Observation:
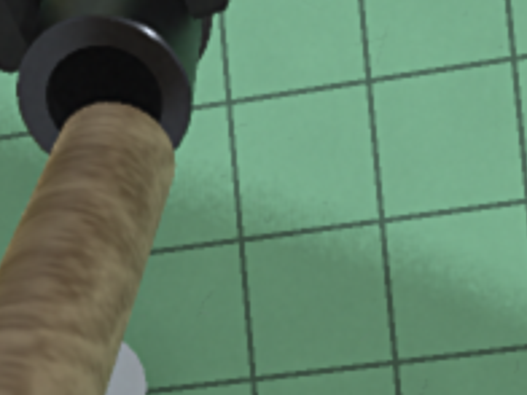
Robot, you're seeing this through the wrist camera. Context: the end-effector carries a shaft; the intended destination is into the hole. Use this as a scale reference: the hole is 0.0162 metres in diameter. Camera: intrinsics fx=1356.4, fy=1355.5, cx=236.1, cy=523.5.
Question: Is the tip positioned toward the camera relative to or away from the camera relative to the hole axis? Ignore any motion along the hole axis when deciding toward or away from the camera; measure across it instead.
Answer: Away
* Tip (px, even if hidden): (118, 152)
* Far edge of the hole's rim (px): (94, 153)
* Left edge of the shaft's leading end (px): (75, 139)
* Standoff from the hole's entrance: 10.2 mm
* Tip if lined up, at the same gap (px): (96, 137)
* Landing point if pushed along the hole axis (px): (125, 115)
